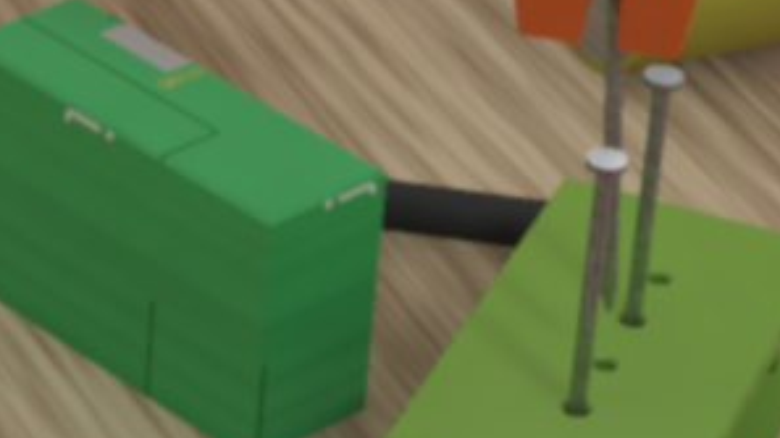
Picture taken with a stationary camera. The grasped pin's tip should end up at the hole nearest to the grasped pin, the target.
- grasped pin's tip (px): (608, 313)
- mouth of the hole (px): (604, 363)
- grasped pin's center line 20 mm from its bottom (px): (612, 158)
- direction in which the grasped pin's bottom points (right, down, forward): [0.02, 0.87, 0.49]
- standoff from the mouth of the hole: 7.4 mm
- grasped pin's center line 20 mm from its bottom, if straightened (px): (627, 162)
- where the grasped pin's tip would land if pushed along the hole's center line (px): (601, 367)
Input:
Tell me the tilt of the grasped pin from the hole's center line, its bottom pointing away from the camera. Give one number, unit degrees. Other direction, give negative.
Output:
-2
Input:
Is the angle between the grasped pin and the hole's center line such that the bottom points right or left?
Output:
right
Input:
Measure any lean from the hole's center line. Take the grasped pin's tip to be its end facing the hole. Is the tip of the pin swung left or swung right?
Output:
It's swung right.
